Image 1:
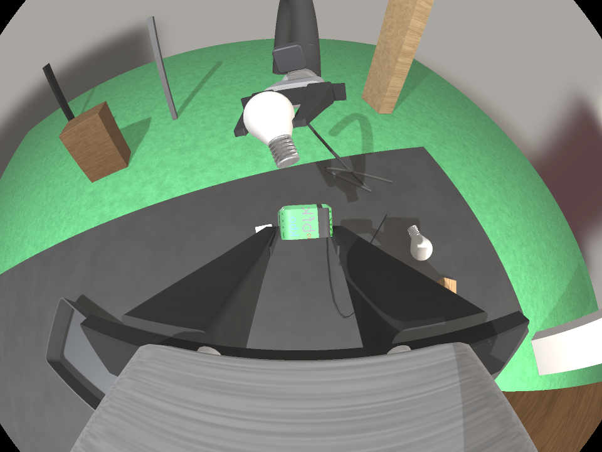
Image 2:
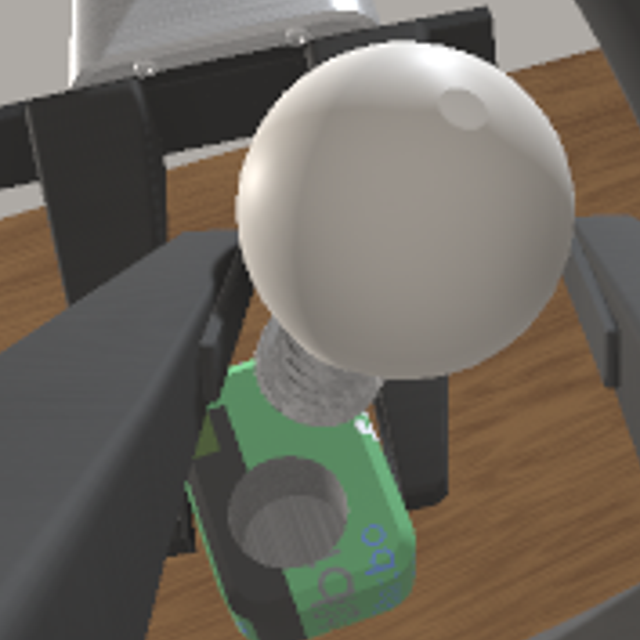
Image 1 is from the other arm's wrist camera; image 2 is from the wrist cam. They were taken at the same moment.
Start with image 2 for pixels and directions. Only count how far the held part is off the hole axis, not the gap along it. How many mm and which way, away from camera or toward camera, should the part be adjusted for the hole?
7.5 mm toward the camera.
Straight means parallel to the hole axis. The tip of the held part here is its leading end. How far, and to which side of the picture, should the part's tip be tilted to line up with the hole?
18.7° to the right
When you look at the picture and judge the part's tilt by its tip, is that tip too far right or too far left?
The tip is too far left.
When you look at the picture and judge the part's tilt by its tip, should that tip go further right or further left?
The tip should go further right.
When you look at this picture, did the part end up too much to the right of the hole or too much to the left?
right
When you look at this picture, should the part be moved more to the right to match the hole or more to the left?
left
